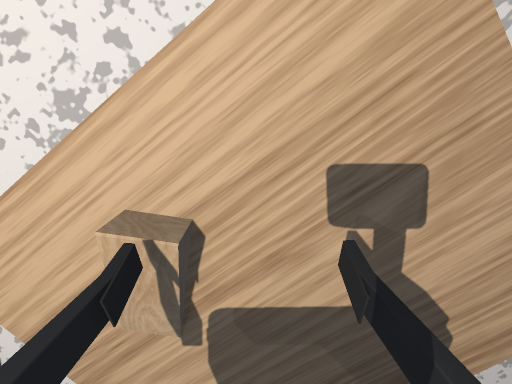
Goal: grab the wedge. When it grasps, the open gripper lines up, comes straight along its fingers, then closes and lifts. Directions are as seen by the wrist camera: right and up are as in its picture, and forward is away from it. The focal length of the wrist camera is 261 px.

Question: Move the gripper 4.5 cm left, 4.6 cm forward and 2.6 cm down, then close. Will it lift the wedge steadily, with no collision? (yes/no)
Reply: yes
